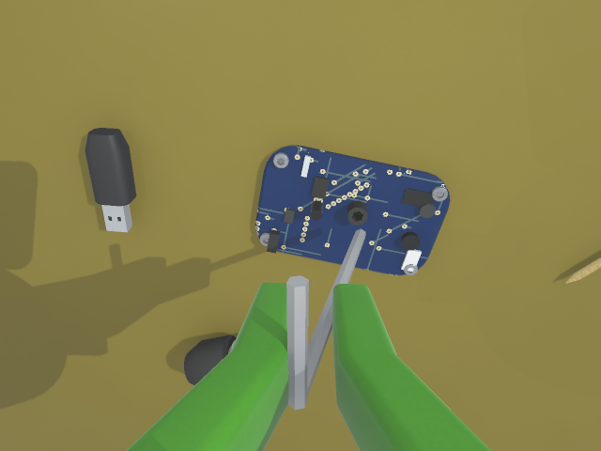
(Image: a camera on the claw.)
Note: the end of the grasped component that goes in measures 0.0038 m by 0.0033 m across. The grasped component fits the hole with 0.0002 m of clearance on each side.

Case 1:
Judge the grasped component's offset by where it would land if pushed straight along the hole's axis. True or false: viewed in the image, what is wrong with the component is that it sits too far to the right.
True
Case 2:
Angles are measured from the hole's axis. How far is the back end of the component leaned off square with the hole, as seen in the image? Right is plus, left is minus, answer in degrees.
-11.5°
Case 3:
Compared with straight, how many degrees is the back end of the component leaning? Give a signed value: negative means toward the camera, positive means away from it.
-5.5°
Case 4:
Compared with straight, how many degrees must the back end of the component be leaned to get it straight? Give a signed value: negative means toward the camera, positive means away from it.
+5.5°
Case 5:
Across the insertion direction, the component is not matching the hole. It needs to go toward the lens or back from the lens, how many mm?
Toward the lens, 1.0 mm.
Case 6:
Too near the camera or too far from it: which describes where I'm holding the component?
Too far from it.
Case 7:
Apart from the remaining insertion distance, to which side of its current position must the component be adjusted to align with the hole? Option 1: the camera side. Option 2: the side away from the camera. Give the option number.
1
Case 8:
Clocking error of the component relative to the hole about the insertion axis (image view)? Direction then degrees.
CCW 11.4 deg
